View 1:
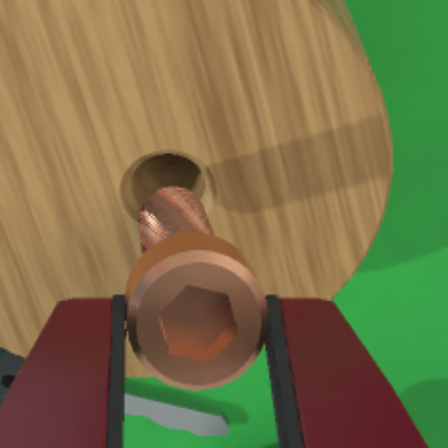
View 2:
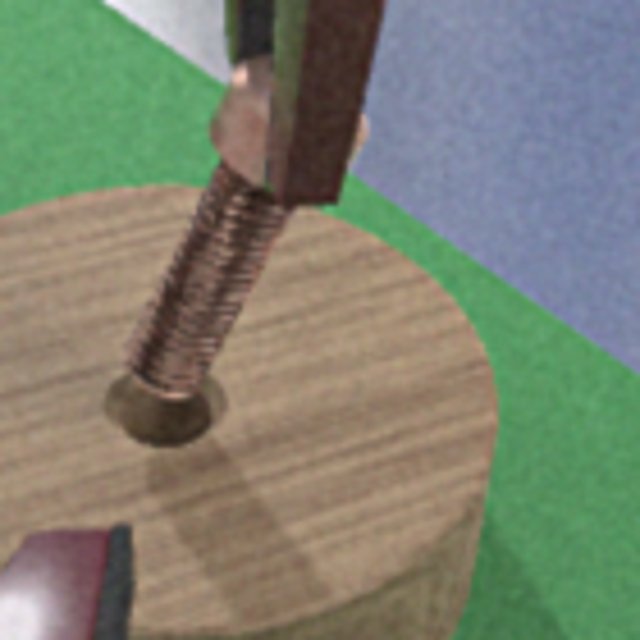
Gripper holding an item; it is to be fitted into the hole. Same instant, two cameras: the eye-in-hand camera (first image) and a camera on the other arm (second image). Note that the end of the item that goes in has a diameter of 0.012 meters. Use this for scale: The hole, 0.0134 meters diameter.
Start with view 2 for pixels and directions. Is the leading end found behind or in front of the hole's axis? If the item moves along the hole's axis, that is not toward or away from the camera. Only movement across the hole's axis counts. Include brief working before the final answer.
View 2: leading end at [161, 369], hole at [165, 403]
View 1: leading end at [171, 218], hole at [168, 191]
Let g be the gap along the axis, d the offset away from view 2's camera, and s the offset to the right in view 2
s ≈ -0.8 mm
In view 2 it looks 4.6 mm out along the axis: 0.74 g + 0.68 d = 4.6
In view 1 it looks 0.4 mm across the axis (right is positive): -0.98 d + 0.19 s = 0.4
Solving: g = 6.7 mm, d = -0.6 mm
=> In front
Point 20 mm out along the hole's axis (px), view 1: [170, 263]
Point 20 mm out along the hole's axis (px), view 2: [169, 291]
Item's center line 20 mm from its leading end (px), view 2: [217, 261]
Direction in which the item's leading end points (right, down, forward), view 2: [-0.41, 0.79, 0.45]
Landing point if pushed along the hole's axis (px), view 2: [160, 406]
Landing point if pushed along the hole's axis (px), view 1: [170, 195]

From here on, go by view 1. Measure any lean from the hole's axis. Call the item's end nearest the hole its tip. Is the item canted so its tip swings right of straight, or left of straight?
Left

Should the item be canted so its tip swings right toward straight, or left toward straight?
Right
